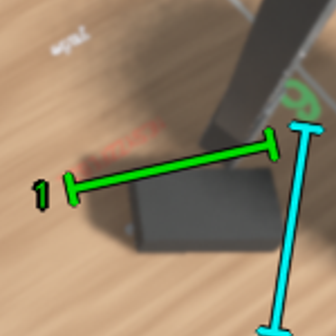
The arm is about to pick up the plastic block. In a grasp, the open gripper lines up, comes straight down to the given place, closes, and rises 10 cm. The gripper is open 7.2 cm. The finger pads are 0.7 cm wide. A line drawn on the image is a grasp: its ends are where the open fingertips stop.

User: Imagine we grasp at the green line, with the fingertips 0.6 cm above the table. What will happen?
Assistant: It slips out as the fingers close.
